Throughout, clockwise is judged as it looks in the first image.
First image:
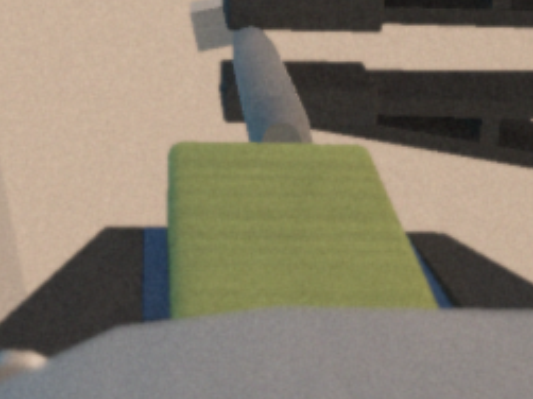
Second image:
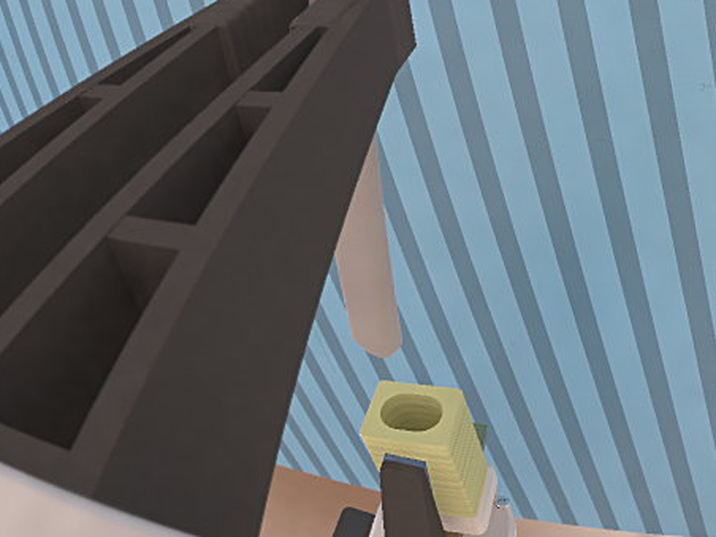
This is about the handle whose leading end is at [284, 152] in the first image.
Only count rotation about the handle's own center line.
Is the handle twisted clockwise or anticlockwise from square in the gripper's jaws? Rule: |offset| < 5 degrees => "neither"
Anticlockwise
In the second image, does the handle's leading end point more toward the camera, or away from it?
Away
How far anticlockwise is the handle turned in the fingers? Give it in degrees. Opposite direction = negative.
14
